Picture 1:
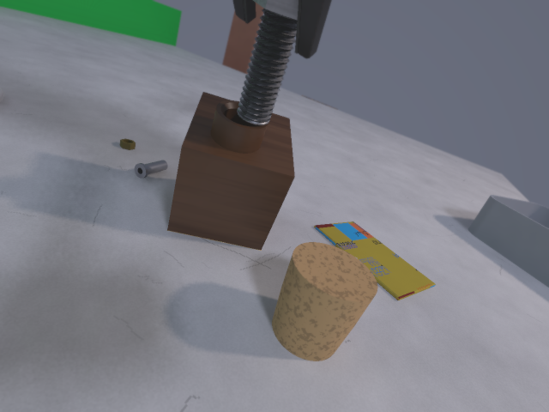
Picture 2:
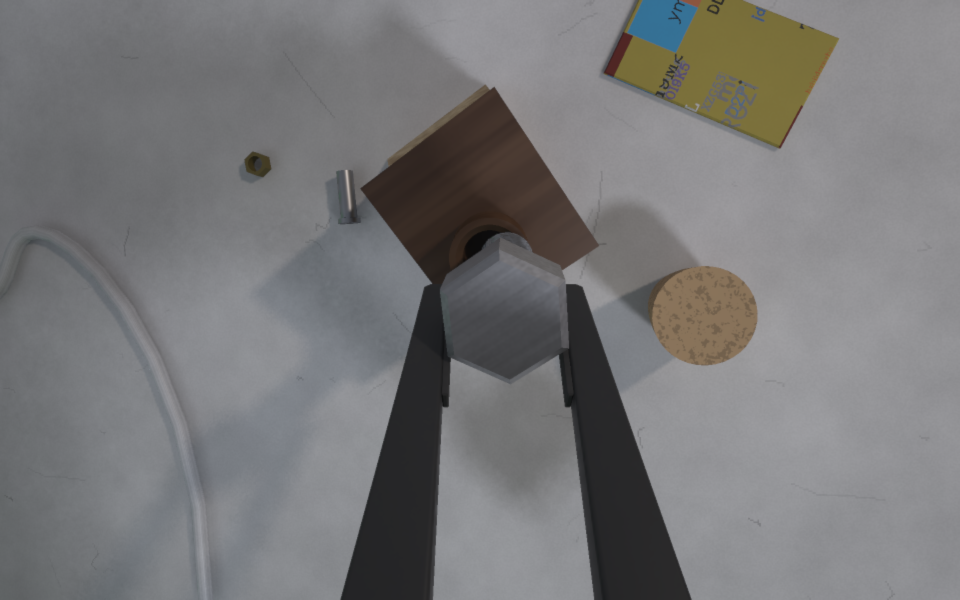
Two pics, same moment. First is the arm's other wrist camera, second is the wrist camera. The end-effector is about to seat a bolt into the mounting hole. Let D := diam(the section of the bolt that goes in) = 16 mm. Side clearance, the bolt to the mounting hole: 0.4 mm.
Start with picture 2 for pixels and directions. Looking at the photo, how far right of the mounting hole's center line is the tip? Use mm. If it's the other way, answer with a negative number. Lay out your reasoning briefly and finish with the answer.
Tip at (507,257), mounting hole at (489,258)
Gap along the axis ≈ 1.4 mm
Pushed straight in, it lands at (507,256)
Its miss has a component of 17.2 px right
Scale that way ≈ 3.3 px/mm
Offset = 17.2 / 3.3 = 5.2 mm
Answer: 5.2
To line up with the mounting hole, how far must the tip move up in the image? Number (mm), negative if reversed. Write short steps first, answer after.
Tip at (507,257), mounting hole at (489,258)
Gap along the axis ≈ 1.4 mm
Pushed straight in, it lands at (507,256)
Its miss has a component of 2.3 px up in the image
Scale that way ≈ 3.23 px/mm
Offset = 2.3 / 3.23 = 0.7 mm
Answer: -0.7
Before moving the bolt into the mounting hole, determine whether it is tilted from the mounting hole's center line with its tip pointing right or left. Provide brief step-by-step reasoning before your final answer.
Tip at (507,257)
50 mm back along its center line: (505,308)
If it were straight, that would be at (511,308)
The difference has a component of 6.5 px left
At about 4.67 px/mm, that's 6.5 / 4.67 = 1.4 mm
Its back end leans asin(1.4 / 50) = 2° that way, so its tip points right
Answer: right
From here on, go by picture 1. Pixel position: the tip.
(253,116)
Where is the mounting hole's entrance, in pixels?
(242,114)
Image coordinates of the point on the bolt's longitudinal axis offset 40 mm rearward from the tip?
(279,23)
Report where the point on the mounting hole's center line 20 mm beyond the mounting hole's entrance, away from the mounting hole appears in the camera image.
(255,72)
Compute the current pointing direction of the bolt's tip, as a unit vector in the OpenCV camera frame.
[-0.30, 0.73, 0.61]
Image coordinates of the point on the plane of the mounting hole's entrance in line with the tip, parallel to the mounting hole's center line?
(252,119)
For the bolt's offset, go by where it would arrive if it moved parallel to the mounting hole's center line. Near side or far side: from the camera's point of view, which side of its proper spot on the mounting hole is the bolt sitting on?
Near side
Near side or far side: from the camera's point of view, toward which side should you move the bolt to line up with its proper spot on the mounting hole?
Far side
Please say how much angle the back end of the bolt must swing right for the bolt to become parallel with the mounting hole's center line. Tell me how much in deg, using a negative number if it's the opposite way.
1
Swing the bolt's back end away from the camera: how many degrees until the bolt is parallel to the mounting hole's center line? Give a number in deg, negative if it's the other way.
-1
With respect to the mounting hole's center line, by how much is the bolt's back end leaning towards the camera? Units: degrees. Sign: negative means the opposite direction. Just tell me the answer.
-1
